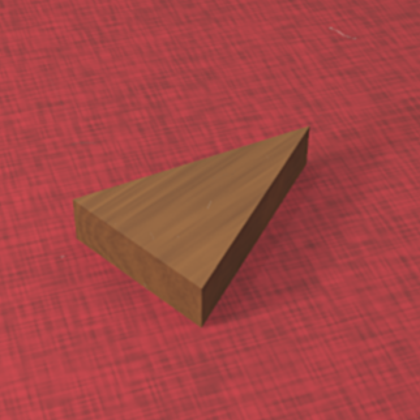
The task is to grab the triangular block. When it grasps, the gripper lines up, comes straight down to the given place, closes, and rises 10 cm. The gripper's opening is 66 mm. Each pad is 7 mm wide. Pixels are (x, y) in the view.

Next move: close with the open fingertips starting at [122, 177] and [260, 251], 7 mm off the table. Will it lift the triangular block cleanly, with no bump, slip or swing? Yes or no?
Yes
